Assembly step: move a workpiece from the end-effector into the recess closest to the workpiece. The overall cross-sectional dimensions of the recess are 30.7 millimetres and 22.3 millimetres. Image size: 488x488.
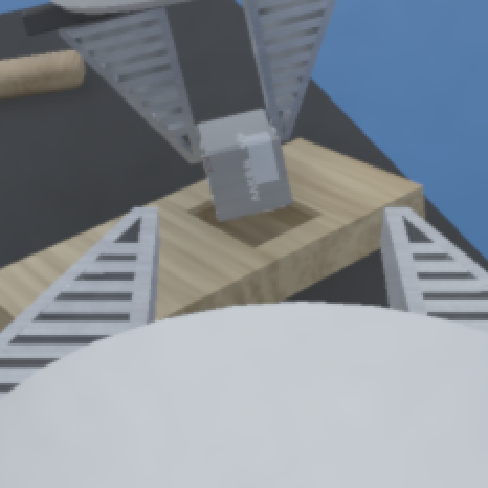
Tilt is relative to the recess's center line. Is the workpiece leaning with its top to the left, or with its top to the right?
Top to the left
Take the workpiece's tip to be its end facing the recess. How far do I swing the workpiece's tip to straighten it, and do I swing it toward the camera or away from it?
6°, away from the camera
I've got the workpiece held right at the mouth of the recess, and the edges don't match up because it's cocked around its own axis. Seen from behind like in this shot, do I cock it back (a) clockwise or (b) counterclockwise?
b
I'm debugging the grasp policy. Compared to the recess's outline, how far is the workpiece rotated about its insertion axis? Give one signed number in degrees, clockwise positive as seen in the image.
29°
